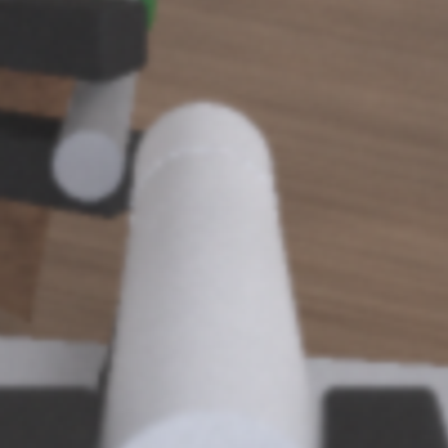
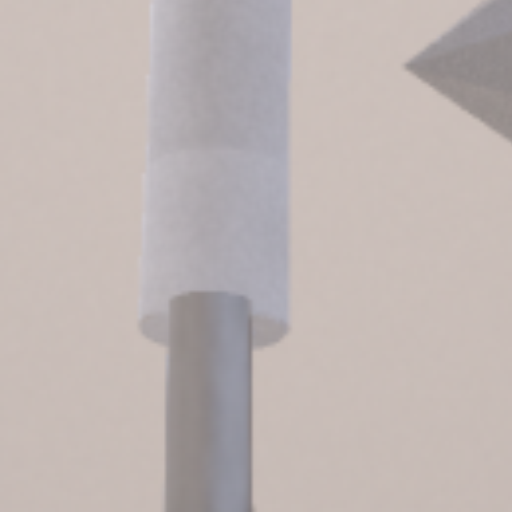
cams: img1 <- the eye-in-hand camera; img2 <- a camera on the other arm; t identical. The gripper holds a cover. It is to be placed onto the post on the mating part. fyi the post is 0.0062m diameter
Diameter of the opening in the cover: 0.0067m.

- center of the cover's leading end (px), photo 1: [202, 169]
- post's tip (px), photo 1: [88, 165]
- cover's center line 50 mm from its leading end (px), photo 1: [208, 418]
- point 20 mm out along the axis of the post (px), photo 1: [73, 239]
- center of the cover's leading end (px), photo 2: [213, 331]
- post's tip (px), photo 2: [209, 303]
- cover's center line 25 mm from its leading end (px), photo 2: [220, 47]
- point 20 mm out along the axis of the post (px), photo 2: [209, 57]
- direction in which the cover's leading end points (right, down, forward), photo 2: [-0.02, 0.85, -0.53]
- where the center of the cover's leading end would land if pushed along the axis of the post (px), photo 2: [213, 341]
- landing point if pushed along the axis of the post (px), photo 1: [202, 166]
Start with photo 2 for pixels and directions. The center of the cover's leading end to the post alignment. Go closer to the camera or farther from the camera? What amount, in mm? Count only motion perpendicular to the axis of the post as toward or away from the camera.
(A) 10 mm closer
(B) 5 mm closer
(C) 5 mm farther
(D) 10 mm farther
A
